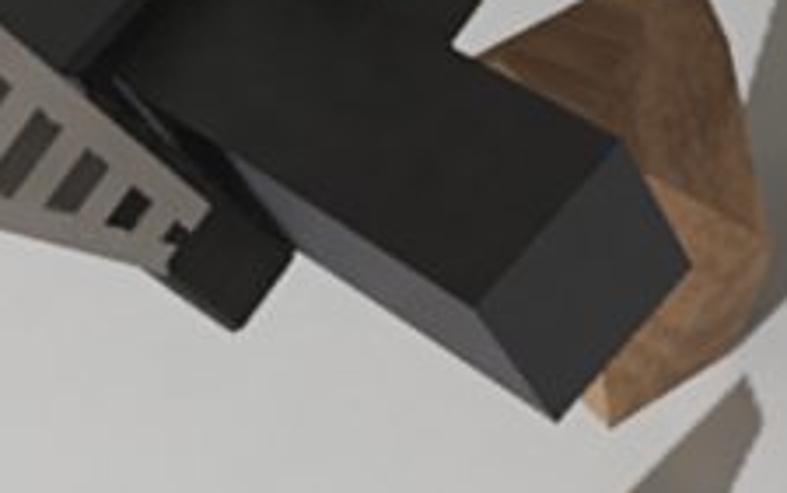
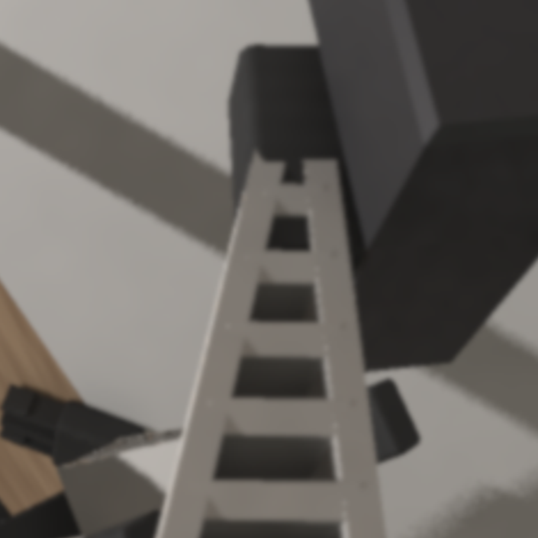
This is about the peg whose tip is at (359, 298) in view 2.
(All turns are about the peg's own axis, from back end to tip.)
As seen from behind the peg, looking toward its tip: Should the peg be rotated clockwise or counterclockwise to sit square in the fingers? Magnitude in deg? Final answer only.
clockwise, 7 deg
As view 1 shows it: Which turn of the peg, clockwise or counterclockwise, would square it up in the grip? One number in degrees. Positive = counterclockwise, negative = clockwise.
7
